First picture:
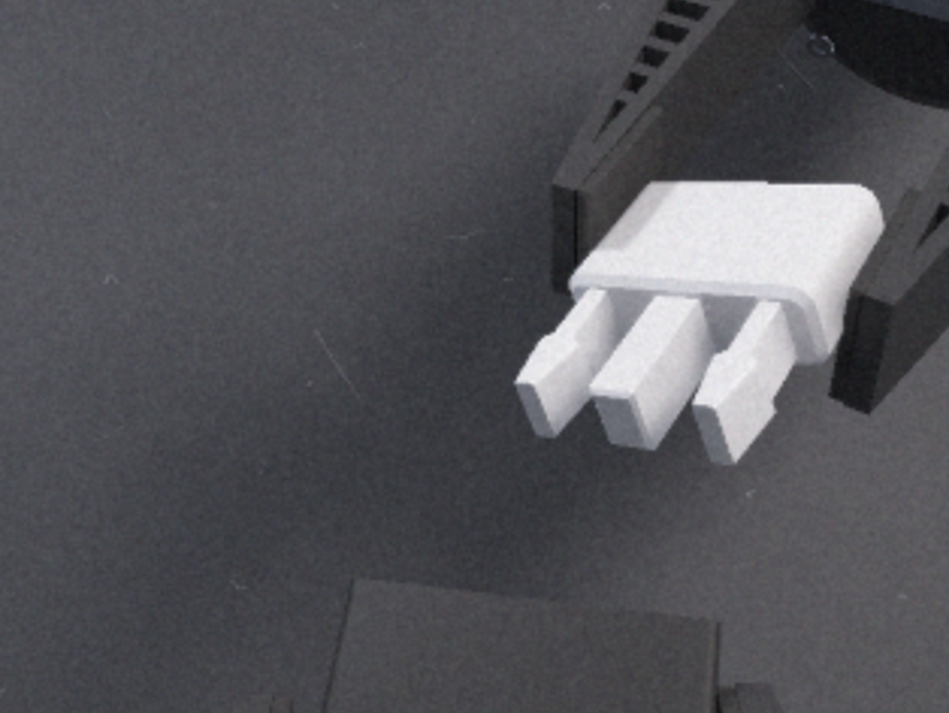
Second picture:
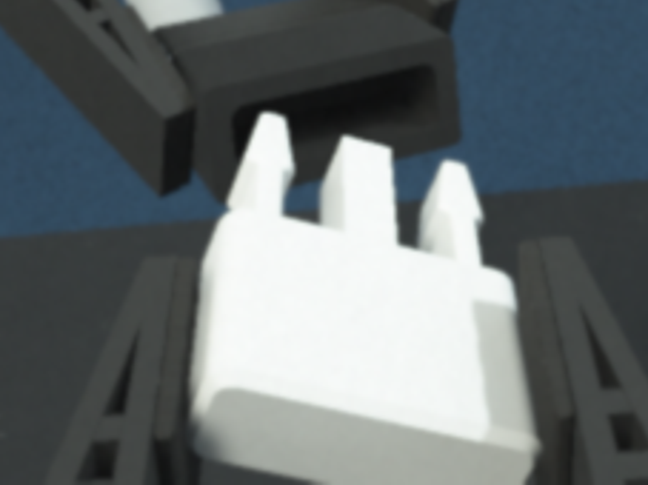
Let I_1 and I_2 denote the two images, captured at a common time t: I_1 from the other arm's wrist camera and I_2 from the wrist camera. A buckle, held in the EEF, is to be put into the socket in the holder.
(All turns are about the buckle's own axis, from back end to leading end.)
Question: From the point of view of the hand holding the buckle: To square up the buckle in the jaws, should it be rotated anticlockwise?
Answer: yes
